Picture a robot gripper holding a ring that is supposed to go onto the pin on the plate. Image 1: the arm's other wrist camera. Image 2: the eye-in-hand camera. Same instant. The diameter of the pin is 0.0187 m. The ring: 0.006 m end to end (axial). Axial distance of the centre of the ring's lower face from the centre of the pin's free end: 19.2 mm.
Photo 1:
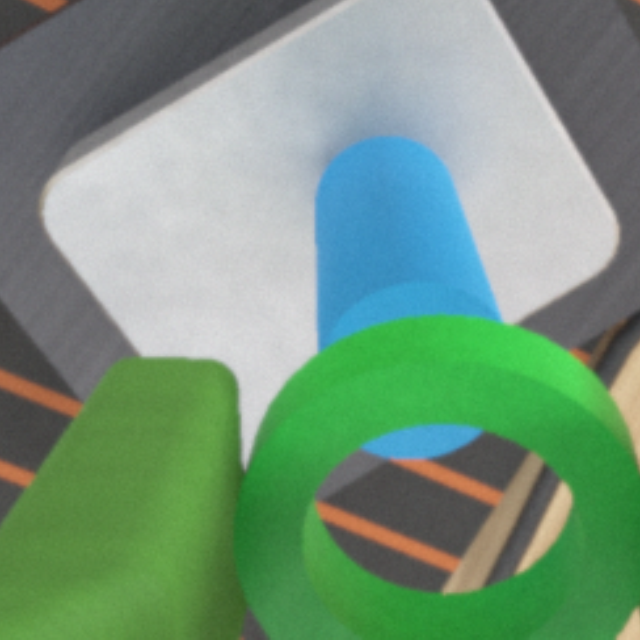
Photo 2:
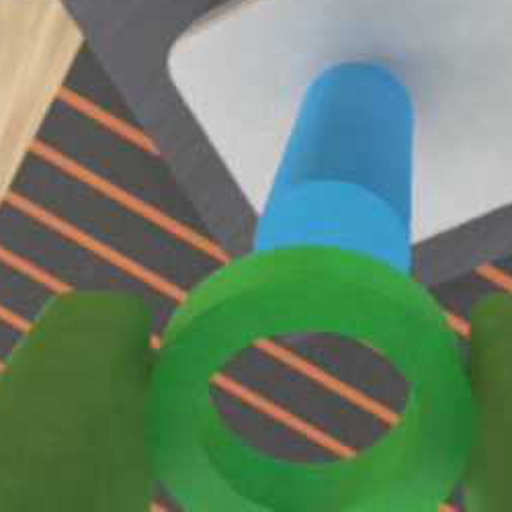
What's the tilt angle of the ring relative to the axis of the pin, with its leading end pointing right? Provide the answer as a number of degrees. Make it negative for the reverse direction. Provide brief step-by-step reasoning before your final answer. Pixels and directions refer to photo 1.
Leading end at [443, 485]
10 mm back along its center line: [443, 589]
If it were straight, that would be at [462, 583]
The difference has a component of 19.7 px left
At about 14.97 px/mm, that's 19.7 / 14.97 = 1.3 mm
Its rear end leans asin(1.3 / 10) = 7° that way, so its leading end points right
Final answer: +7

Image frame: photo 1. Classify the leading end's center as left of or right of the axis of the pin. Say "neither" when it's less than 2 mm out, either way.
neither

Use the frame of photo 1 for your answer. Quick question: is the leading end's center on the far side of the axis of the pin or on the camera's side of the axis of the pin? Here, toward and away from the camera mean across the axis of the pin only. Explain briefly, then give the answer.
Photo 1: leading end at [443, 485], pin at [416, 372]
Photo 2: leading end at [309, 379], pin at [331, 250]
Let g be the gap along the axis, d the offset away from photo 1's camera, and s the offset to the right in photo 1
s ≈ 0.5 mm
In photo 1 it looks 8.4 mm out along the axis: 0.53 g + 0.85 d = 8.4
In photo 2 it looks 12.3 mm out along the axis: 0.54 g - 0.8 d + 0.26 s = 12.3
Solving: g = 19.3 mm, d = -2.2 mm
Final answer: Camera's side

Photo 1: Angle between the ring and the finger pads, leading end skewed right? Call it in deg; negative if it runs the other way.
0
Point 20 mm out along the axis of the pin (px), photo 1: [443, 517]
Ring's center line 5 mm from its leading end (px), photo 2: [309, 416]
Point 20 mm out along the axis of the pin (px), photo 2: [309, 366]
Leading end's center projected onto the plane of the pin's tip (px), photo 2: [330, 266]
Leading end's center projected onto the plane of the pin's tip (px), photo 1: [417, 351]

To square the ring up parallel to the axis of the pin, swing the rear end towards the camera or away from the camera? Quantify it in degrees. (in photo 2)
3 deg away

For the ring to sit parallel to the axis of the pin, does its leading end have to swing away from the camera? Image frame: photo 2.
No

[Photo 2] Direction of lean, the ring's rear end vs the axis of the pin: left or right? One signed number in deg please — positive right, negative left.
+7

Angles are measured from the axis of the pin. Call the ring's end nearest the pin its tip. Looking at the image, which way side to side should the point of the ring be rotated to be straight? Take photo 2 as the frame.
Right
